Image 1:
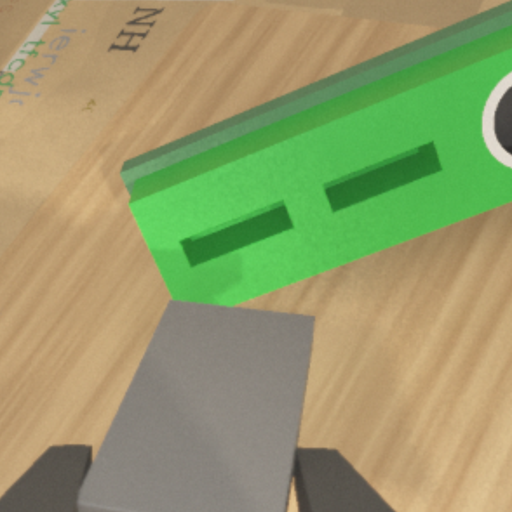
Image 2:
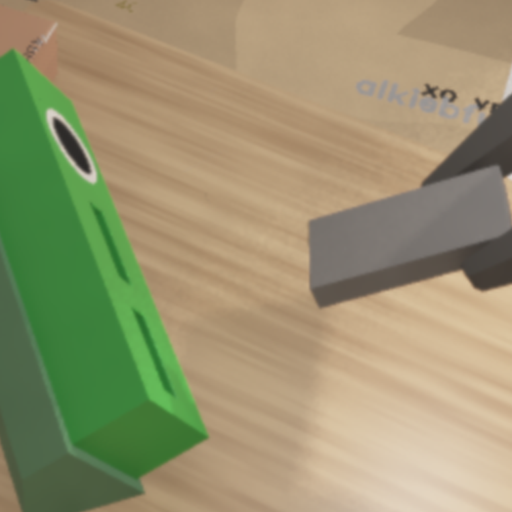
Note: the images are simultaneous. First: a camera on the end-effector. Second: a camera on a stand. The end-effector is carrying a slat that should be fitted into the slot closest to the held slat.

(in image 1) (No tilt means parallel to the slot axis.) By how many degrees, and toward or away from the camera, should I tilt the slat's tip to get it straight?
7 degrees, away from the camera.
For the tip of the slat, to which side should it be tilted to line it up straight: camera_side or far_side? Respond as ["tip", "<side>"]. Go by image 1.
["tip", "far_side"]
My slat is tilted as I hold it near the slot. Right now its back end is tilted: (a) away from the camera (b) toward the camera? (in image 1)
a
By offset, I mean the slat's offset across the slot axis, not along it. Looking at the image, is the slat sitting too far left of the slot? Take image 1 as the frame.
Yes
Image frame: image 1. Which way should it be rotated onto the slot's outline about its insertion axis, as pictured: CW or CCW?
CCW
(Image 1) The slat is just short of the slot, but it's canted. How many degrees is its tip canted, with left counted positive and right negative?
-14°
